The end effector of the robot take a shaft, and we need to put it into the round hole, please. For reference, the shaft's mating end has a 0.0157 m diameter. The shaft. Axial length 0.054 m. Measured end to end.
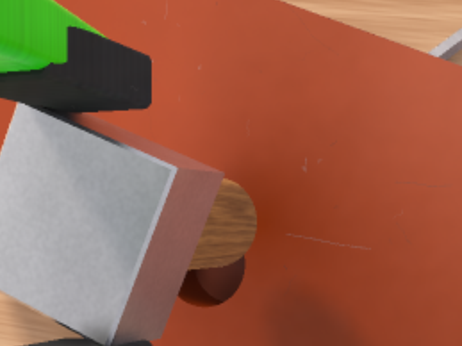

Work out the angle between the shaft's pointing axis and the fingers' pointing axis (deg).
3.0°

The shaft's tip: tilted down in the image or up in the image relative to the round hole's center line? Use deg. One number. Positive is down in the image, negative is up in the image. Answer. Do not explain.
-1.0

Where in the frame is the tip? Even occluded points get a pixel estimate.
(219, 222)

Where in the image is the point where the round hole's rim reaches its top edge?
(203, 220)

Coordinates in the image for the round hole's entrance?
(204, 264)

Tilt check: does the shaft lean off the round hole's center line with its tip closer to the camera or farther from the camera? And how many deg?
closer, 2.8°

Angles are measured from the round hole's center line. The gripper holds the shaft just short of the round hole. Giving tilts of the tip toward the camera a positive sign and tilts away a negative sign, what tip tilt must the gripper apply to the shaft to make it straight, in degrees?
-2.8°

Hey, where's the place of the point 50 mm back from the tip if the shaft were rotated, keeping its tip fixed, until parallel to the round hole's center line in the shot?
(92, 215)

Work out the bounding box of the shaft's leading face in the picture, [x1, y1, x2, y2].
[189, 189, 250, 255]

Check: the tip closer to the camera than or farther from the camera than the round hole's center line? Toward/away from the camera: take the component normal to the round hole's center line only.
closer

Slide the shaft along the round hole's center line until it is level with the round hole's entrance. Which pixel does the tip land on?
(237, 223)

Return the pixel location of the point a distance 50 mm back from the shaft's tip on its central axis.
(76, 221)
